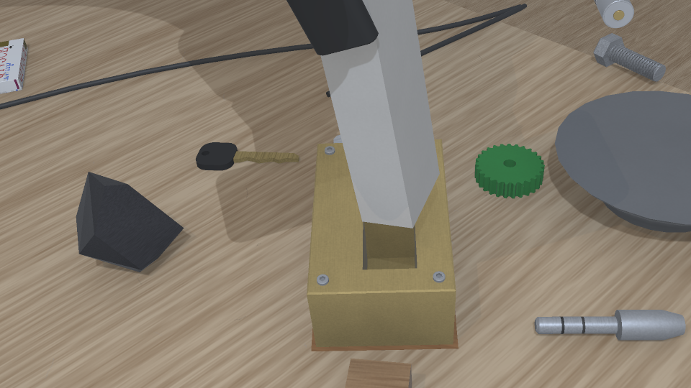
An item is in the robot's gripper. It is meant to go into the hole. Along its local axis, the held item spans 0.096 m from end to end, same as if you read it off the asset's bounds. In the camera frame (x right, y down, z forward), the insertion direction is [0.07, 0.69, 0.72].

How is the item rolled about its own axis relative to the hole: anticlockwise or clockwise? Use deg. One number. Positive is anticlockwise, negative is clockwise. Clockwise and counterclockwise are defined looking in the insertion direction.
-21

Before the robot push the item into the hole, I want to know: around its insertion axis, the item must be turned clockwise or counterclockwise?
Counterclockwise

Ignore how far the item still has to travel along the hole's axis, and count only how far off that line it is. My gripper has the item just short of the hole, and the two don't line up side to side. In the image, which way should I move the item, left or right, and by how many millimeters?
Left, 5.0 mm

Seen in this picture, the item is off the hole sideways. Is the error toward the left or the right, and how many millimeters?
Toward the right, 5.0 mm

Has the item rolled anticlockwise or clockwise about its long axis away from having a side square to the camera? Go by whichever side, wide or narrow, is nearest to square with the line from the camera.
Clockwise

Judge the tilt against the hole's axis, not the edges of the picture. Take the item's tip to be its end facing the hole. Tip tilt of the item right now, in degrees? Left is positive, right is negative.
-7°

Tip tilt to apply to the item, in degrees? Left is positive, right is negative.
+7°

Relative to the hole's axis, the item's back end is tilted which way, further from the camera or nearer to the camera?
Further

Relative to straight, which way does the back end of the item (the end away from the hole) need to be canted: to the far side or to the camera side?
Camera side

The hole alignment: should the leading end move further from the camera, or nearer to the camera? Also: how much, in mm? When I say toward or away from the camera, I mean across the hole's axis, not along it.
1.4 mm nearer

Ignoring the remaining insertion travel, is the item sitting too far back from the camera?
Yes.
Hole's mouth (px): (389, 236)
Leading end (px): (401, 197)
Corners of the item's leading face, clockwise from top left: (391, 168), (439, 173), (412, 228), (362, 221)
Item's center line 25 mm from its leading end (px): (390, 140)
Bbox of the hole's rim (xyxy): [362, 206, 417, 269]
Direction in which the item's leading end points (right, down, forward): [0.20, 0.76, 0.62]
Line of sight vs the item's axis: 51 degrees
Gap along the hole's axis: 19.6 mm
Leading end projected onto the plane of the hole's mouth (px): (402, 233)
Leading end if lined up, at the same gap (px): (387, 200)
